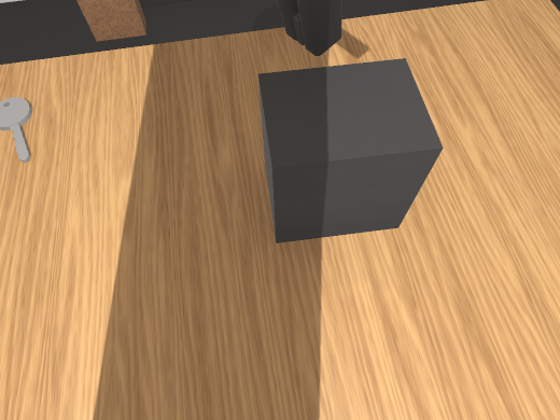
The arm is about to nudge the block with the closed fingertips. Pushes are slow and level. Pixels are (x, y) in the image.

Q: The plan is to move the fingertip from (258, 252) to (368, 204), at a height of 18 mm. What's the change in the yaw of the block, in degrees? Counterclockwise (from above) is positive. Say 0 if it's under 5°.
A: 36
